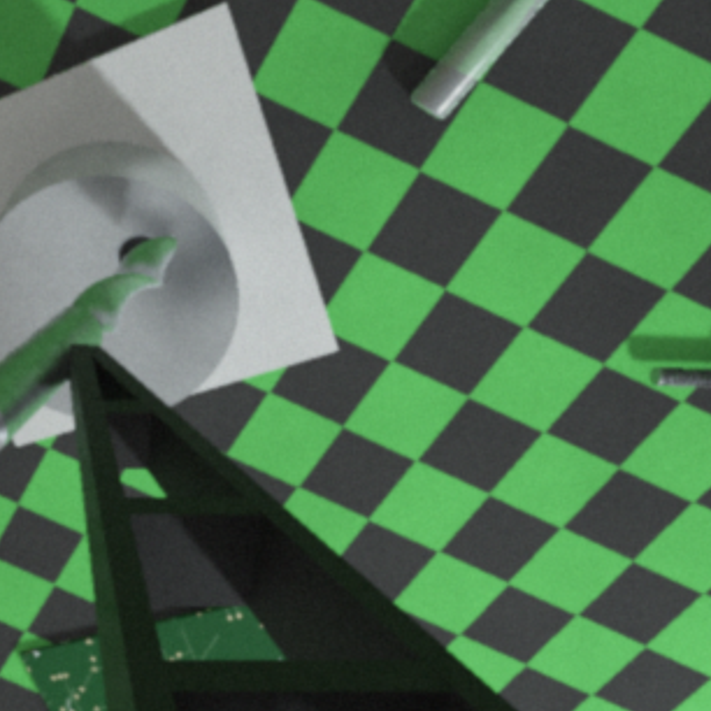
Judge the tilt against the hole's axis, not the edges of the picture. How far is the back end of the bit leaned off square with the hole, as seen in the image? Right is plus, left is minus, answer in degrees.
-21°

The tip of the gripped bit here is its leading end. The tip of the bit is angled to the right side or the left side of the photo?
It is angled to the right side.

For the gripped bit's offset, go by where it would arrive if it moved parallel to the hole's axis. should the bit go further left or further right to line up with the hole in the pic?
further left

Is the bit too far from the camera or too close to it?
Too close to the camera, by 3 mm.
